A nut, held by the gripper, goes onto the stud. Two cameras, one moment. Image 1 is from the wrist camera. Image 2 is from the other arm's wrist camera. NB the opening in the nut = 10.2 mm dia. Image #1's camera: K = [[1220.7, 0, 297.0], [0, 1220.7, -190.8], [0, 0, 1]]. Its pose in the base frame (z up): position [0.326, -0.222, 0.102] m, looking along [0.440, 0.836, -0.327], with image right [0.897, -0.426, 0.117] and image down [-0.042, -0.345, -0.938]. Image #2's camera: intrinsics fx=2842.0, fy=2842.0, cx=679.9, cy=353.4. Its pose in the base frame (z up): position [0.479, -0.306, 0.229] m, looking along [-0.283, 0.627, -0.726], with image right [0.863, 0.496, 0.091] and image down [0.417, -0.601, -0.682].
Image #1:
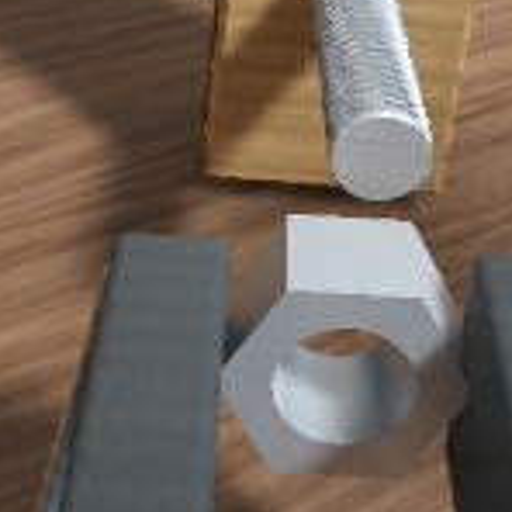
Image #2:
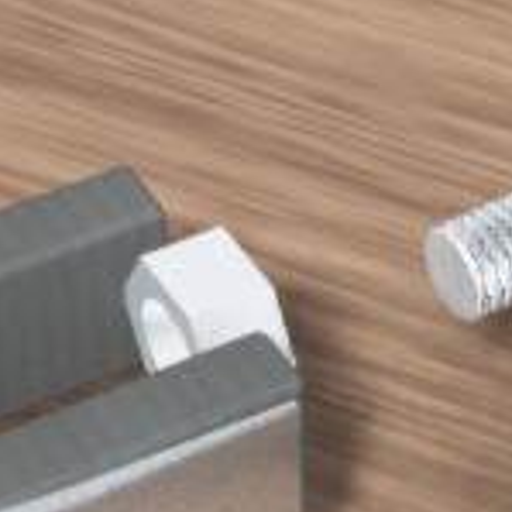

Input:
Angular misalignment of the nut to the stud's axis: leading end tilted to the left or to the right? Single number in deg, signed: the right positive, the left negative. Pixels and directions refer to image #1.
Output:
2
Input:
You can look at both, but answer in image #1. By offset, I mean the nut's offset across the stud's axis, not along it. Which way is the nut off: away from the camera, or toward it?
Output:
toward
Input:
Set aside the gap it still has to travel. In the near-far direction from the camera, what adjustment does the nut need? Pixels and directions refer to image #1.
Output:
Move it farther from the camera.
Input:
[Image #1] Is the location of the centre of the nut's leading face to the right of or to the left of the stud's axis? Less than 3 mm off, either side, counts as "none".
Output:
Left
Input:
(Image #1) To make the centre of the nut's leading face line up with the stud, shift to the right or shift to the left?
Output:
Right
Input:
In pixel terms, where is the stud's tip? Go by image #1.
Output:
[381, 159]
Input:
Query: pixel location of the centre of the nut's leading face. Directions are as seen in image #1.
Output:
[340, 302]
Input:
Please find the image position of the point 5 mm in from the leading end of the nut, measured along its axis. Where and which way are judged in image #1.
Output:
[342, 350]
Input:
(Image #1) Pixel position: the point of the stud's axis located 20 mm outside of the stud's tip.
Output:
[407, 317]
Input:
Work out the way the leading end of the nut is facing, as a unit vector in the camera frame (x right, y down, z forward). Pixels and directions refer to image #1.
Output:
[-0.01, -0.32, 0.95]
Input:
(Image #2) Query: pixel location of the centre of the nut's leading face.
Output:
[251, 318]
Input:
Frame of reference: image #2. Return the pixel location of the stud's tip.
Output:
[451, 275]
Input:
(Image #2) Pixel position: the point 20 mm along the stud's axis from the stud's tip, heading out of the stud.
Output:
[269, 356]
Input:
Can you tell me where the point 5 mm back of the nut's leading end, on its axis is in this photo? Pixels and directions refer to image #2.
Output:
[203, 337]
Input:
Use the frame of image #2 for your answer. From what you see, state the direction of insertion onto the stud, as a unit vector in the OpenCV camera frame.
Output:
[0.80, -0.39, 0.46]
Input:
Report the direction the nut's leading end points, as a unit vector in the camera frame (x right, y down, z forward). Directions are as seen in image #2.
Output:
[0.82, -0.36, 0.45]
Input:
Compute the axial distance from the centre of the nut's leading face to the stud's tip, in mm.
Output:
18.9 mm
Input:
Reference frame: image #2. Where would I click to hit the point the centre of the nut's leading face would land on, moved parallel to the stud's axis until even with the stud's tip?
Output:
[421, 243]
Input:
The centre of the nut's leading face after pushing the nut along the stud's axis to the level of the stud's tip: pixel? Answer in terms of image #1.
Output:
[326, 155]
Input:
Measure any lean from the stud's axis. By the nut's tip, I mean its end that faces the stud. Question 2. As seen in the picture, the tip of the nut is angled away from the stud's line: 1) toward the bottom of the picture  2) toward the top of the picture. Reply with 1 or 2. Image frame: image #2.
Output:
1
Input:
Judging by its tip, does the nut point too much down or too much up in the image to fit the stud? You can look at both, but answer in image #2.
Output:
down
